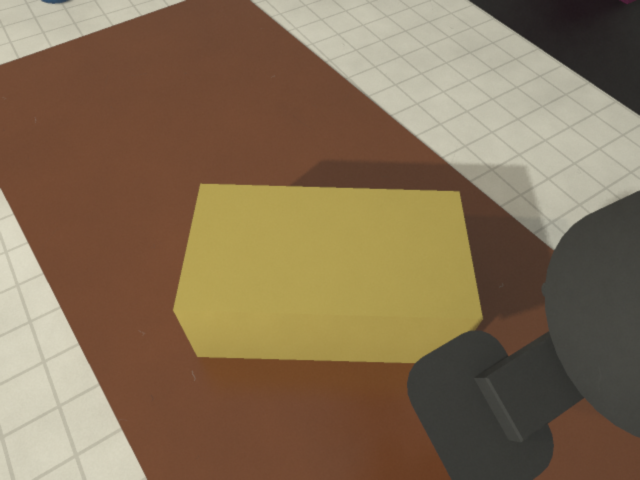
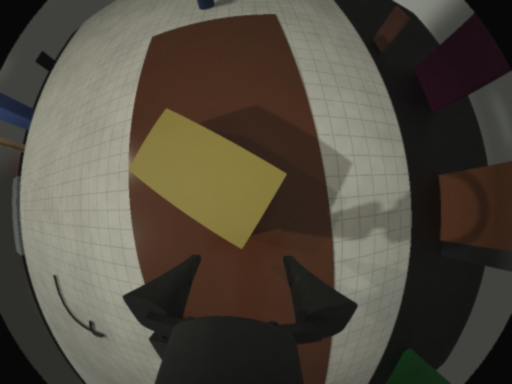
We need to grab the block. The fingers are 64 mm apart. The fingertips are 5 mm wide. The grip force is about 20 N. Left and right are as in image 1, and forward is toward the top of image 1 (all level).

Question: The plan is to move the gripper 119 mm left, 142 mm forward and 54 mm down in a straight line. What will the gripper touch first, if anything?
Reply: The block
